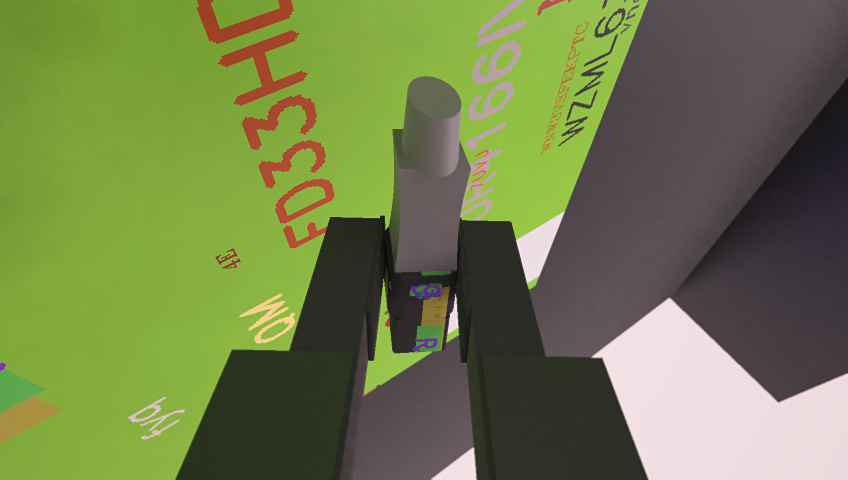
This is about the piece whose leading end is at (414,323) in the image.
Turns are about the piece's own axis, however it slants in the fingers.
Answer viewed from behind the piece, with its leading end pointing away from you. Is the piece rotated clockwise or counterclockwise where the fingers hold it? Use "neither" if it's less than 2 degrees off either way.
counterclockwise
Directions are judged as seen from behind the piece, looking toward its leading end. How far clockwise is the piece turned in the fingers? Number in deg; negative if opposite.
-8
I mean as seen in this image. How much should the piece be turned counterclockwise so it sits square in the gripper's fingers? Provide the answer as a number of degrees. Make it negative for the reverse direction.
-8
